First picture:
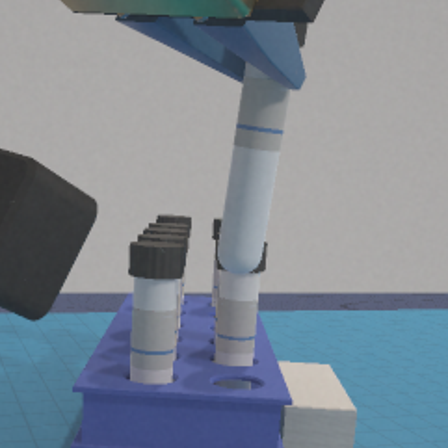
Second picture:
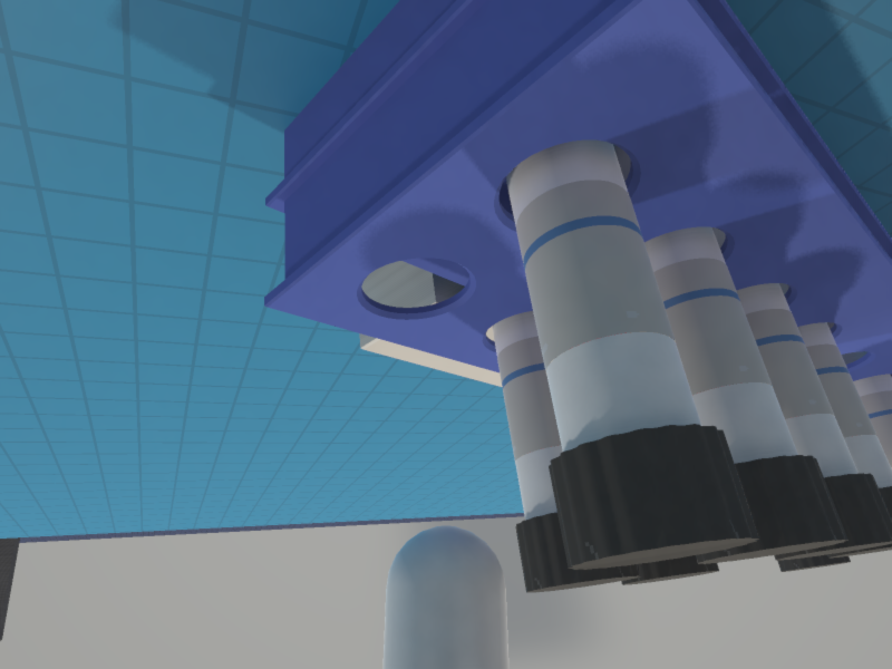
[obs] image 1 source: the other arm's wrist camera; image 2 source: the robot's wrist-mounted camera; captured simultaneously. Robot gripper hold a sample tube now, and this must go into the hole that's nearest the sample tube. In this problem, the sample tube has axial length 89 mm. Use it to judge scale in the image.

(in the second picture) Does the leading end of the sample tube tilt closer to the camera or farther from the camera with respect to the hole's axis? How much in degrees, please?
0°
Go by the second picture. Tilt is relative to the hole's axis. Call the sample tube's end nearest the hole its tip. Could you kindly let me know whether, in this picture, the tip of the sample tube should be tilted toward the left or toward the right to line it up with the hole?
The tip should be tilted toward the left.
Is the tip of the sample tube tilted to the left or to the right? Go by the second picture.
The tip is tilted to the right.
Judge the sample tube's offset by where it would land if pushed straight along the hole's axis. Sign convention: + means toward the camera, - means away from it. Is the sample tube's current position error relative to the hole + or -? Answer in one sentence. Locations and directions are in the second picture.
The error is +.
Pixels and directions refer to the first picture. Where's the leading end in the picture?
(236, 273)
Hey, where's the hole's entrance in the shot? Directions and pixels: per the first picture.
(237, 381)
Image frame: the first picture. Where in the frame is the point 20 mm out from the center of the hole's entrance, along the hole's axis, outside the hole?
(241, 329)
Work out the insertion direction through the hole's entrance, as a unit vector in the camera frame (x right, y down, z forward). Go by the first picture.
[-0.06, 0.97, 0.23]
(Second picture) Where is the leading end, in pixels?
(446, 527)
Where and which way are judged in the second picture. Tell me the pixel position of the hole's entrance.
(417, 291)
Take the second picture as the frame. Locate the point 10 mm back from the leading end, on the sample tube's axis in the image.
(446, 605)
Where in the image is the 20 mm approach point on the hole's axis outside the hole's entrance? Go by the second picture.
(429, 397)
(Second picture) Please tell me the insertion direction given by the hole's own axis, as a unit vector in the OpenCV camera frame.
[-0.12, -0.89, 0.44]
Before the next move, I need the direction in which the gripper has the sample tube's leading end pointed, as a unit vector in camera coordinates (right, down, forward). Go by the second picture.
[0.00, -0.90, 0.44]
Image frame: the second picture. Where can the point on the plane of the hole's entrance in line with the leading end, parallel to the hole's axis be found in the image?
(416, 277)
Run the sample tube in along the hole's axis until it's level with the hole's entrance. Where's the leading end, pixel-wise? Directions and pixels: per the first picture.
(228, 383)
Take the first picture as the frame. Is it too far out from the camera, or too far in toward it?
Too far in toward the camera, 3.4 mm.
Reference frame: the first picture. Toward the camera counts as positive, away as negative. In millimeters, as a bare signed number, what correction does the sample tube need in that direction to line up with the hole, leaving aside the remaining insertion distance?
-3.4
